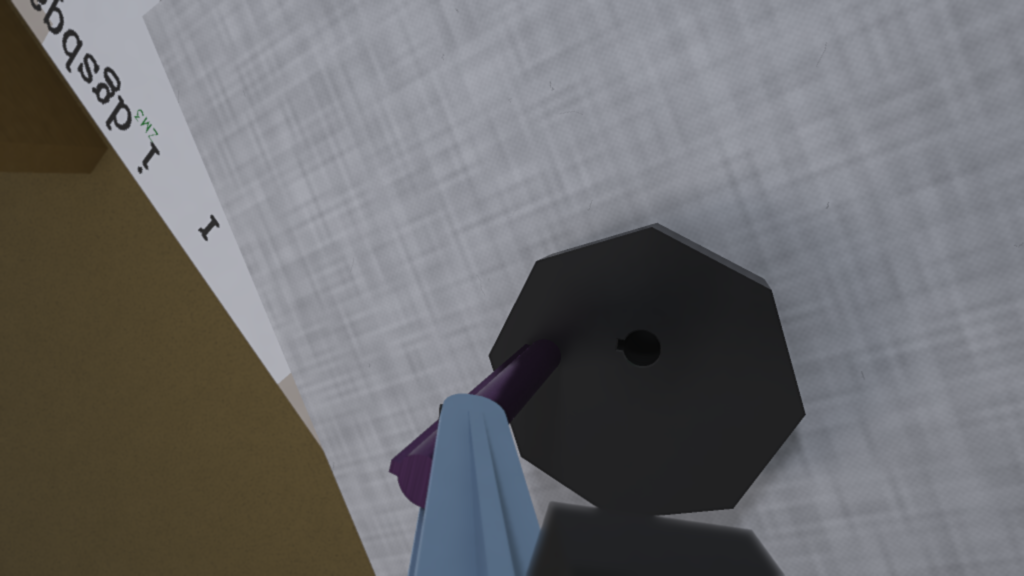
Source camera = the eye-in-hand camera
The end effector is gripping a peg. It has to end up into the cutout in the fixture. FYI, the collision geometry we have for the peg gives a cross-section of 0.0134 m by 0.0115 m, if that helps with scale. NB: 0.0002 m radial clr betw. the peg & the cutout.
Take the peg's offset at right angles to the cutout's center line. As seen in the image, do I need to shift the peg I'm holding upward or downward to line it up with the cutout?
upward
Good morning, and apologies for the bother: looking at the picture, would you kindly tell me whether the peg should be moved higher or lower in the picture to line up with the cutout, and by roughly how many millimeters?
Higher, by 5 mm
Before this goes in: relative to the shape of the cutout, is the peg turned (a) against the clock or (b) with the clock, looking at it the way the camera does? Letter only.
b
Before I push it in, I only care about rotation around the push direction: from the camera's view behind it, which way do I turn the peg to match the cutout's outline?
Counterclockwise
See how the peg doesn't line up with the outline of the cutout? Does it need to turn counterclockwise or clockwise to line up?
counterclockwise
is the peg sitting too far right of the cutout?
no
